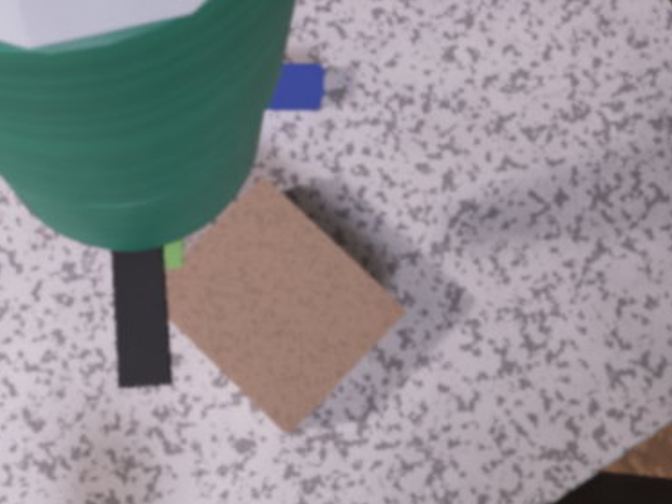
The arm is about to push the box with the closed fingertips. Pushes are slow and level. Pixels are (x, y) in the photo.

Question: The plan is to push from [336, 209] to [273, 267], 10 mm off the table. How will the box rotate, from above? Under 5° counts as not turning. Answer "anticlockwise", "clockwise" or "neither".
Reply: anticlockwise
